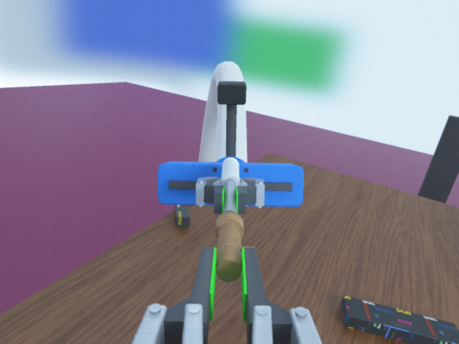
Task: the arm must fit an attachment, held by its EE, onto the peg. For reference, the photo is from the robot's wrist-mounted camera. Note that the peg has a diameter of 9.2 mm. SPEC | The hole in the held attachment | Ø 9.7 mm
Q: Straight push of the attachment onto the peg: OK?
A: Yes. It's lined up and straight, so push it straight on.
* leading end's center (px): (229, 224)
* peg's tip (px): (229, 216)
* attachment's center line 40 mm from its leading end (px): (228, 260)
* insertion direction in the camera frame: [0.02, -0.33, 0.95]
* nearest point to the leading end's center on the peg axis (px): (229, 224)
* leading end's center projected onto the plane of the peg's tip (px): (229, 216)
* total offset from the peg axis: 0.00 cm
